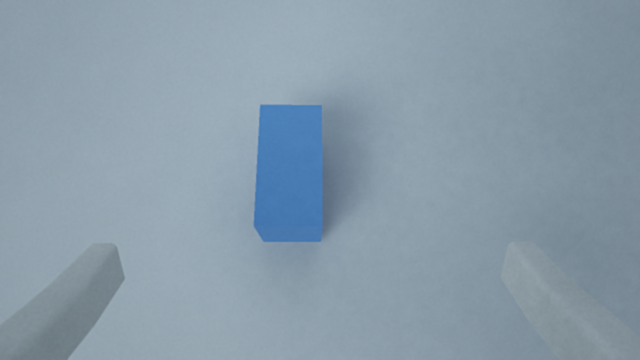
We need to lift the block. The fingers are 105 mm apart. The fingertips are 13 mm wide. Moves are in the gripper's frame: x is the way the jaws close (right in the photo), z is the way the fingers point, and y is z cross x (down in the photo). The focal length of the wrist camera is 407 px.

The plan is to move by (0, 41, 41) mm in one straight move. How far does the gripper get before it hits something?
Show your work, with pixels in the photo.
Path of the gripper's tip: (313, 262) to (314, 281)
Height above the table: 46 mm to -12 mm
After 42 mm, a finger hits the table at (467, 290).
Answer: About 42 mm

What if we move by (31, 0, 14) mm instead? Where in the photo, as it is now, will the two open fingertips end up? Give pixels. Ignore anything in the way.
(244, 233) and (585, 232)

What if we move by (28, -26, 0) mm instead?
(215, 176) and (637, 175)

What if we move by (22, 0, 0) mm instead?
(201, 262) and (582, 261)

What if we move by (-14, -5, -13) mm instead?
(33, 280) and (471, 278)

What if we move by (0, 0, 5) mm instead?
(129, 251) and (496, 250)
